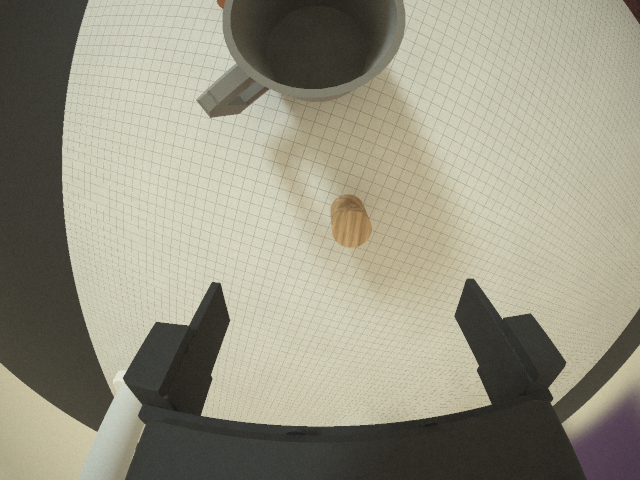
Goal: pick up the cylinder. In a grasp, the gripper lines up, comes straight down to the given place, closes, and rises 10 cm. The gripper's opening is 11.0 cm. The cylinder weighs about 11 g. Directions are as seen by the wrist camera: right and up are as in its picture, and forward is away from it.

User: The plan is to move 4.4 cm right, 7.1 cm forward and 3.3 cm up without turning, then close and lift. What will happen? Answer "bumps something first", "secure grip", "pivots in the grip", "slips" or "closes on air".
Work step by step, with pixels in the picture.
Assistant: Open fingertips: [320, 233] and [466, 232]
Their height above the table: 2.3 cm
Way in: clear.
The fingers overlap it by 1.2 cm from their tips.
Width at the pads: 2.5 cm
Once gripped, the pads press on it head-on.
Weight: about 11 g
Center of mass: [349, 219], 0.5 cm horizontally from the middle of where it's gripped
The pads can hold that.
Answer: secure grip
